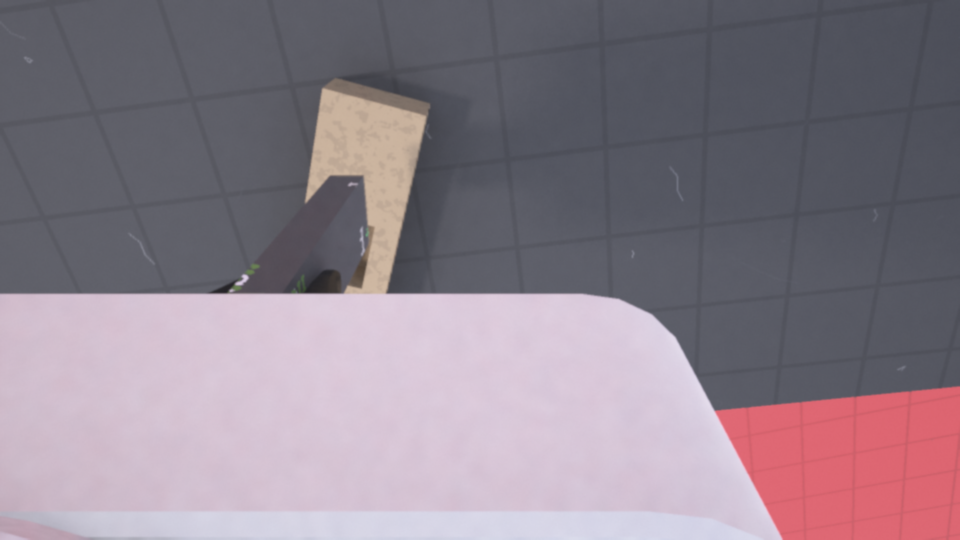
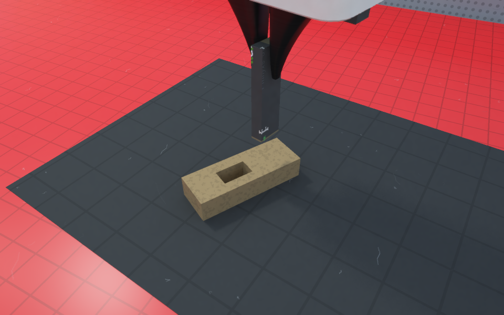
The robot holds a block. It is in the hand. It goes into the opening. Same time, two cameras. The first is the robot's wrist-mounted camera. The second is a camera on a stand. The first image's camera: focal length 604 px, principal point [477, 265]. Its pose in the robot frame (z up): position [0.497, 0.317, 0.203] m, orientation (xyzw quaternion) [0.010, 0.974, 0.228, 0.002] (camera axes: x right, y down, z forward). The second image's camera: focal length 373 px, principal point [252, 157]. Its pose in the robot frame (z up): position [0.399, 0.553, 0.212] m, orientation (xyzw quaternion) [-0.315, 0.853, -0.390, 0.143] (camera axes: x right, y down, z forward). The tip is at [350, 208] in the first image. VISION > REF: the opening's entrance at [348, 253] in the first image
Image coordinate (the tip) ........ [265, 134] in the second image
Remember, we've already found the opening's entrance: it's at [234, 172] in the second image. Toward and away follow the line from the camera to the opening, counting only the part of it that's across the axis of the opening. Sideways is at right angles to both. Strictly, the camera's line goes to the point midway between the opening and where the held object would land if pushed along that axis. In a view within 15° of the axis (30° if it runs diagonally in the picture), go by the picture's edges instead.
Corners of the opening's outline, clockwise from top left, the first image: [333, 216], [374, 226], [361, 288], [322, 279]
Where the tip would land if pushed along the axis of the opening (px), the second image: [264, 159]
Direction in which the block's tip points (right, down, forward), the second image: [0.01, 0.78, 0.63]

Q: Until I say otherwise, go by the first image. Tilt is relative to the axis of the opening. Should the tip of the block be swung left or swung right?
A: It should be swung left.

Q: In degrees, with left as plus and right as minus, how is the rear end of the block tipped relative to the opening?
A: +2°
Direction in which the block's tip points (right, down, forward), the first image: [0.03, -0.42, 0.91]
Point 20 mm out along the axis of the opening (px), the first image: [335, 281]

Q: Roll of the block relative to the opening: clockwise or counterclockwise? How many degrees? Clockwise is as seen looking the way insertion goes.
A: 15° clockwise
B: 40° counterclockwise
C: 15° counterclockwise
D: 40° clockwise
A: C
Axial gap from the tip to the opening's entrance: 25 mm
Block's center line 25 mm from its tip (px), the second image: [265, 105]
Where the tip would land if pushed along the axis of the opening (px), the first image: [365, 180]

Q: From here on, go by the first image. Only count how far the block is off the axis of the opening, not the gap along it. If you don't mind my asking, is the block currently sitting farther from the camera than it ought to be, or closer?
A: closer

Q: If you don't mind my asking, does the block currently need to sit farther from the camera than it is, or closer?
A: farther
